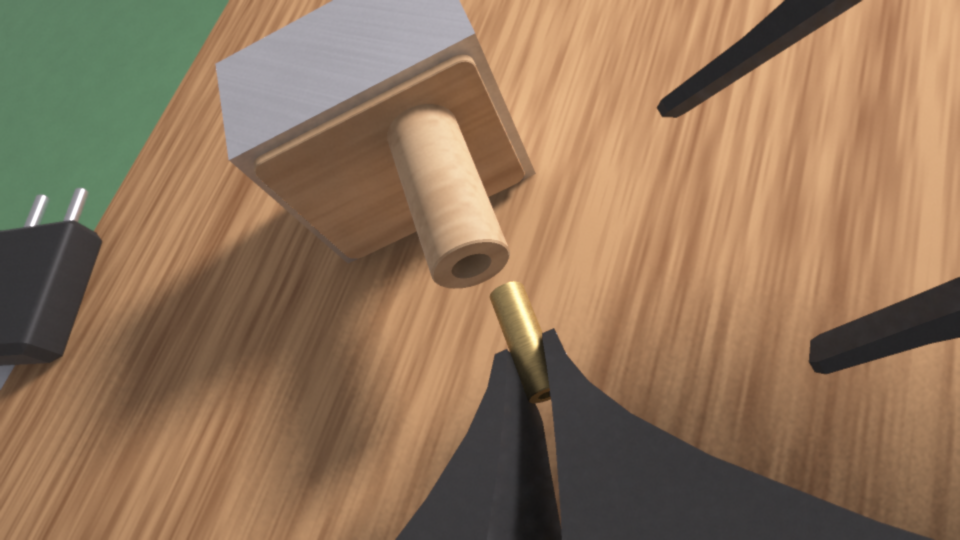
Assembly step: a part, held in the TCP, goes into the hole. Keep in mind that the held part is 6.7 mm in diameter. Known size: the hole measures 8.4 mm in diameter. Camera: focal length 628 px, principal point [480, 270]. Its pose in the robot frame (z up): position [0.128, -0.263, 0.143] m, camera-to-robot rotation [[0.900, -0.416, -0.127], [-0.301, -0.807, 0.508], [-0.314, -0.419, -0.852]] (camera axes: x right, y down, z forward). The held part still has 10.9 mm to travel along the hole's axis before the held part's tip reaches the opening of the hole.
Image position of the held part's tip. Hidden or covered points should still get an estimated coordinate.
[506, 292]

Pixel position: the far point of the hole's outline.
[475, 276]

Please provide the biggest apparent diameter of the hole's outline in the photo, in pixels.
42 px

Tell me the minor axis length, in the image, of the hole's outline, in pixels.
21 px

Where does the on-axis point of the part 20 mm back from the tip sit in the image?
[545, 389]

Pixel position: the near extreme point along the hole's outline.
[467, 256]

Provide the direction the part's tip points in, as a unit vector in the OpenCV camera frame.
[-0.30, -0.81, 0.50]

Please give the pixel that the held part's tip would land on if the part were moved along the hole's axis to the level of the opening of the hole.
[488, 245]

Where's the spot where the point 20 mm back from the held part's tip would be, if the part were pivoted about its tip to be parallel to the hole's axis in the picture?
[544, 389]

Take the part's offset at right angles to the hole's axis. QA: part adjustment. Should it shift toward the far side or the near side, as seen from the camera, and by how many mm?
Far side, 5.0 mm

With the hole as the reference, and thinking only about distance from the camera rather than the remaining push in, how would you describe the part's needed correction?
Further from the camera

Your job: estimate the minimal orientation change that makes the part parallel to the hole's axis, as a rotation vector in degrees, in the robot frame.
[0, 0, 0]

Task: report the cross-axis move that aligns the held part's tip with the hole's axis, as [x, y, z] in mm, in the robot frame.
[-5.2, 0.0, -4.3]

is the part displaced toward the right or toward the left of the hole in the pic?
toward the right

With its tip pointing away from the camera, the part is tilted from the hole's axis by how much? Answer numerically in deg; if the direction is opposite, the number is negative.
-0.2

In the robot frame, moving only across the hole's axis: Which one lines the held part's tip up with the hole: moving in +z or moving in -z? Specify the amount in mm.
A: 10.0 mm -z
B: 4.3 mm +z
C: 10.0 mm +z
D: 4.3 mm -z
D
